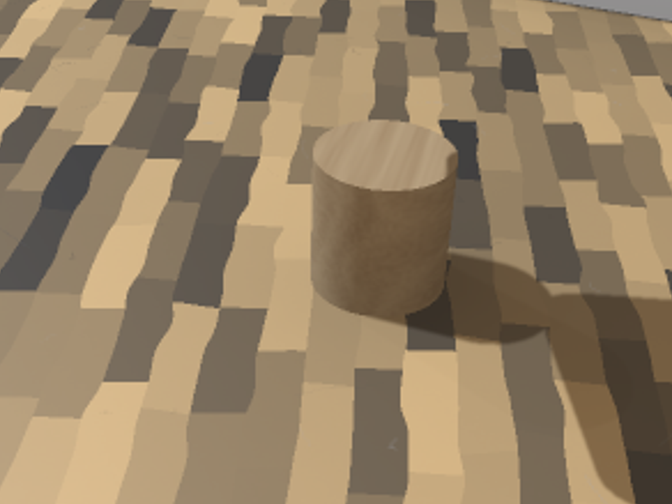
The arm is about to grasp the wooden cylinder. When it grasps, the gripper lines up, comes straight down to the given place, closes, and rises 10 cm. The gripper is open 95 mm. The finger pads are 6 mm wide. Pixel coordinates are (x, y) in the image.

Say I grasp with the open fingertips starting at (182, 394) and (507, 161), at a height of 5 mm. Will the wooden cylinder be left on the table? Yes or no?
No
